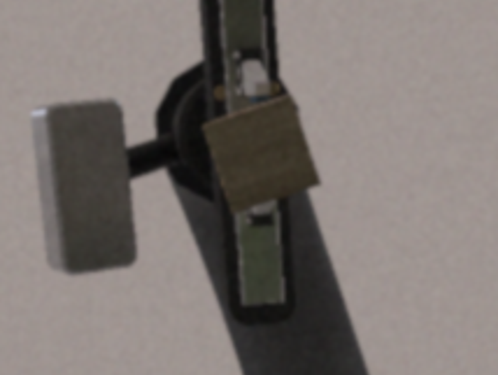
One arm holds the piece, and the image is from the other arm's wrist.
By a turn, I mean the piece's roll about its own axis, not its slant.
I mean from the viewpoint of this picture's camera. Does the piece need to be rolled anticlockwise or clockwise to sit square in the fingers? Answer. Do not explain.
clockwise
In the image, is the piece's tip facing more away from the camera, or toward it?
toward
